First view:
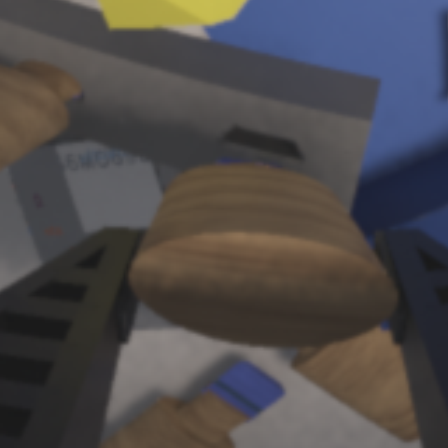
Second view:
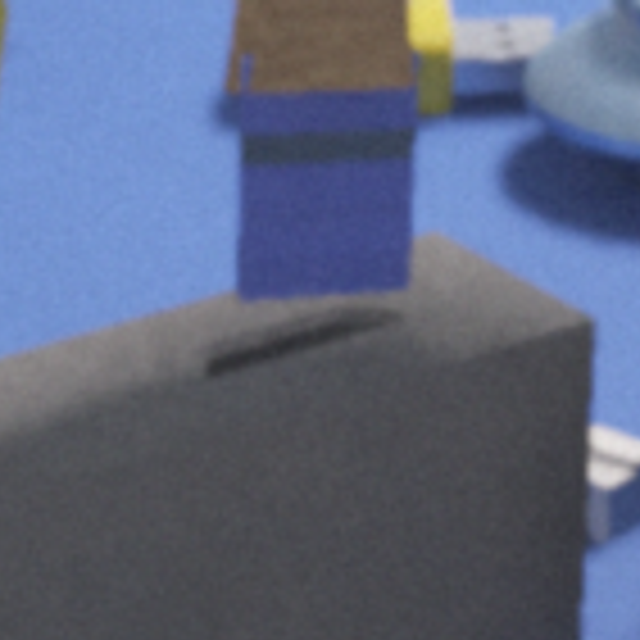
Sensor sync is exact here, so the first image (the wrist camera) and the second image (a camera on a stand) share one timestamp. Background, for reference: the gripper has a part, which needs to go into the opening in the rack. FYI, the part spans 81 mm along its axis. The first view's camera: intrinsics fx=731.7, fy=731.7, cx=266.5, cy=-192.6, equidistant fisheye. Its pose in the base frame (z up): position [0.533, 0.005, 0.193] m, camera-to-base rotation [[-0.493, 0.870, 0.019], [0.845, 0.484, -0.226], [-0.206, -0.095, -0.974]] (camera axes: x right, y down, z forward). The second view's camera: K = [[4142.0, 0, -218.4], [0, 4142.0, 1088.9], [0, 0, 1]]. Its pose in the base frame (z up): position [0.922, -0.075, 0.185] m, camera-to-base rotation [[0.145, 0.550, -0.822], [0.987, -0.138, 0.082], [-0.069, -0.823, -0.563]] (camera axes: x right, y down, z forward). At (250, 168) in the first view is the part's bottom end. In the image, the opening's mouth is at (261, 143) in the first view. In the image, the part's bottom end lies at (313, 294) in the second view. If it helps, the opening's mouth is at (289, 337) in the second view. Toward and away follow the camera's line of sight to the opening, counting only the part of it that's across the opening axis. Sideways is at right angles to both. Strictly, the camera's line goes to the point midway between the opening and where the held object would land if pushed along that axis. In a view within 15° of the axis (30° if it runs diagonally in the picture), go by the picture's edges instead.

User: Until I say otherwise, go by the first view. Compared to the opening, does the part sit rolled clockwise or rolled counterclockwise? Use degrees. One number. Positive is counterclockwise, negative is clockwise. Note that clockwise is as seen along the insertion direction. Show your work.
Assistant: Across its tip, its midline runs from (212, 163) to (289, 172)
Matched to the opening, that would run from (213, 160) to (288, 175)
So it's rolled about 4° counterclockwise
So: 4
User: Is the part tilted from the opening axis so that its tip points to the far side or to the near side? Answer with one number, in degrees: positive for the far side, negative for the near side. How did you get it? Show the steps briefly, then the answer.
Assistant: Tip at (250, 168)
50 mm back along its center line: (257, 225)
If it were straight, that would be at (179, 277)
The difference has a component of 75.8 px to the near side
At about 5.11 px/mm, that's 75.8 / 5.11 = 14.8 mm
Its back end leans asin(14.8 / 50) = 17° that way, so its tip points to the far side
So: 17
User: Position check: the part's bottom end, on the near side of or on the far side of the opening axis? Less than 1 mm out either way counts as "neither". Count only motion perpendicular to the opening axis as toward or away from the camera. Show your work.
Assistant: The first view: tip at (250, 168), opening at (261, 143)
The second view: tip at (313, 294), opening at (289, 337)
Let g be the gap along the axis, d the offset away from the first view's camera, and s the offset to the right in the first view
s ≈ 0.9 mm
In the first view it looks 6.0 mm out along the axis: 0.41 g + 0.91 d - 0.01 s = 6.0
In the second view it looks 3.5 mm out along the axis: 0.91 g - 0.4 d + 0.11 s = 3.5
Solving: g = 5.5 mm, d = 4.1 mm
So: far side
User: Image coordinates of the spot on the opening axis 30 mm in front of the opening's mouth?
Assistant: (227, 196)
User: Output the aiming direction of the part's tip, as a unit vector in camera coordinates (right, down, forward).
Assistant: [-0.04, 0.30, 0.95]
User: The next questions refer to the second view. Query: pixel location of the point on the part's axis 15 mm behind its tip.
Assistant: (319, 110)
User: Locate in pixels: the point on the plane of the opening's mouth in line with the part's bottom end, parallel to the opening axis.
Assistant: (313, 355)
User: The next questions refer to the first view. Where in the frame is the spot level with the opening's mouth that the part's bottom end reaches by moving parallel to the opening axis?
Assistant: (256, 159)
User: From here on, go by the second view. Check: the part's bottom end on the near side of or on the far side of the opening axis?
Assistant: near side
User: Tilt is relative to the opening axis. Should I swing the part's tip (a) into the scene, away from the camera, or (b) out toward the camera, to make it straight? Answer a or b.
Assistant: a
